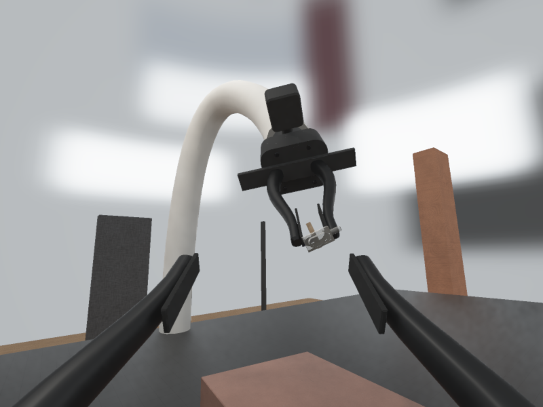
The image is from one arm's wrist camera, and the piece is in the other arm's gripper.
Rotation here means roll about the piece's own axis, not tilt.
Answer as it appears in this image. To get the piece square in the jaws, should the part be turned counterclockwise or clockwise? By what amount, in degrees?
14 deg clockwise

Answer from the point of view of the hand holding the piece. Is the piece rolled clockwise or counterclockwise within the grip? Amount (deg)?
14 deg clockwise

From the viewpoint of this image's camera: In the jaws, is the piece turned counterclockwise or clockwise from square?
counterclockwise
